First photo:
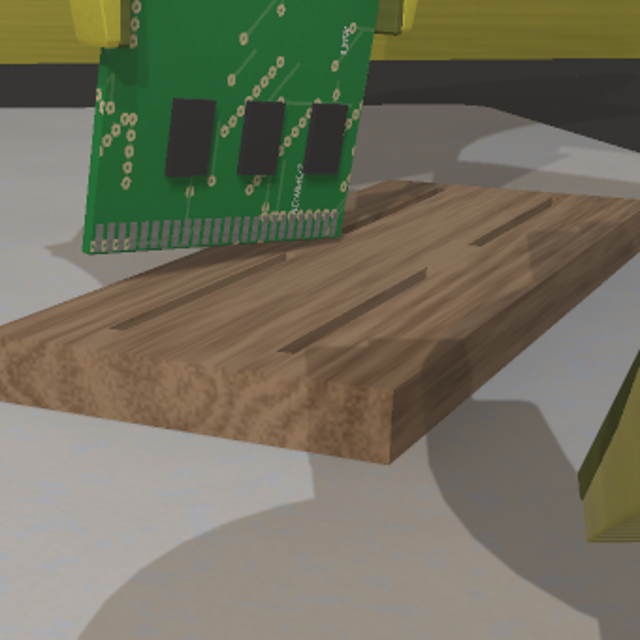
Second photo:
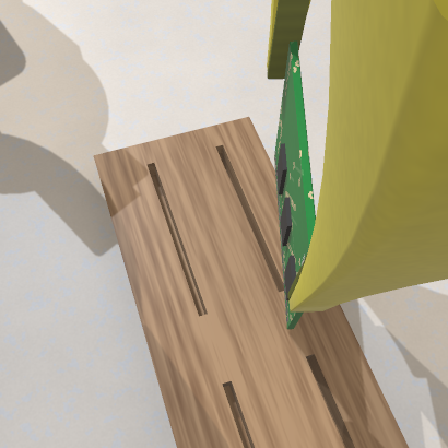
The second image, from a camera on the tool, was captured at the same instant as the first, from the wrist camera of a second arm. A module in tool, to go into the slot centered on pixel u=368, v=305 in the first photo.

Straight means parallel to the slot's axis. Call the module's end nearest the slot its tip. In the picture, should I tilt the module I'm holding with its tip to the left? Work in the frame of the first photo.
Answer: No

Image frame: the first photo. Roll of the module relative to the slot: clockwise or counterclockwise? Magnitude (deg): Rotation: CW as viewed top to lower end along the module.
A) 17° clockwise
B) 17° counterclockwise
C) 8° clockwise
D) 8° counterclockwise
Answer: A

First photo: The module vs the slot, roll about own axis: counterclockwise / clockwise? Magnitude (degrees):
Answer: clockwise, 17°

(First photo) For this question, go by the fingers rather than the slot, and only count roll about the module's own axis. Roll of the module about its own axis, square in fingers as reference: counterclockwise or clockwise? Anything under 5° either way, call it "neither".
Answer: neither

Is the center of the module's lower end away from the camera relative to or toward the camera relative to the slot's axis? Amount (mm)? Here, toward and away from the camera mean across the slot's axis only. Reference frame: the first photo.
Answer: away, 22.4 mm

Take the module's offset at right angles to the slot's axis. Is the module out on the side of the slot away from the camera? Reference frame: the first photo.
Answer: Yes

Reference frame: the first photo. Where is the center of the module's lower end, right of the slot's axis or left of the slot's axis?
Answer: left

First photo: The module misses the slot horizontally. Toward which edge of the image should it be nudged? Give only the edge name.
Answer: right
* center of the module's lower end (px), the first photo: x=222, y=244
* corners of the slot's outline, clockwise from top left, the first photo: x=275, y=351, x=426, y=267, x=442, y=268, x=295, y=353
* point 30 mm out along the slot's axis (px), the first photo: x=380, y=56
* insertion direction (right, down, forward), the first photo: [-0.01, 0.91, 0.41]
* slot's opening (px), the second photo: x=174, y=233
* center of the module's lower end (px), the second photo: x=283, y=237
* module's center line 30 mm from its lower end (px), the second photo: x=300, y=166
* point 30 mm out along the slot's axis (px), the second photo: x=165, y=152
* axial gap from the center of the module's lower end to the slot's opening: 3.1 mm
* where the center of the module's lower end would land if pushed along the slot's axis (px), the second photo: x=280, y=243
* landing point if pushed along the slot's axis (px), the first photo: x=222, y=266
